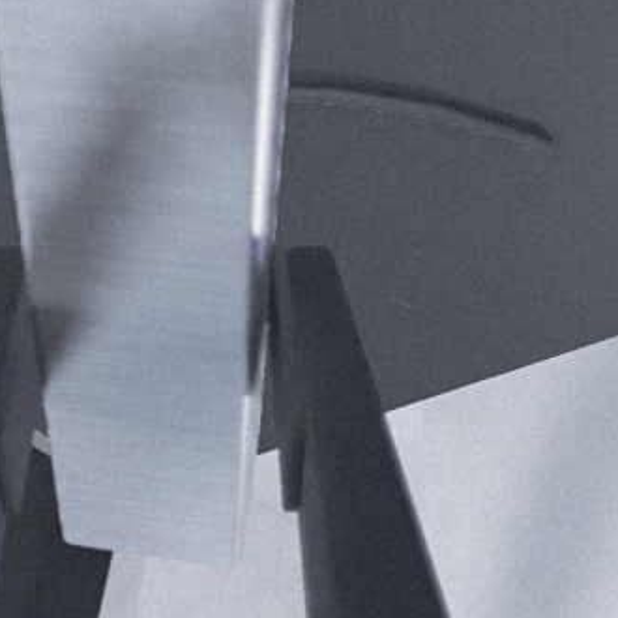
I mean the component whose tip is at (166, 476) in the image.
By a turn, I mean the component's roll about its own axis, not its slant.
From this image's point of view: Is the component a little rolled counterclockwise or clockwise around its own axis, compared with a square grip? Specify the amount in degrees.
9° clockwise
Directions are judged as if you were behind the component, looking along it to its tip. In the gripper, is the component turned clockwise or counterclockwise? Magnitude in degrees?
9° clockwise
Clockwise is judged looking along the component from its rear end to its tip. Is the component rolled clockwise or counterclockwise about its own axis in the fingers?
Clockwise
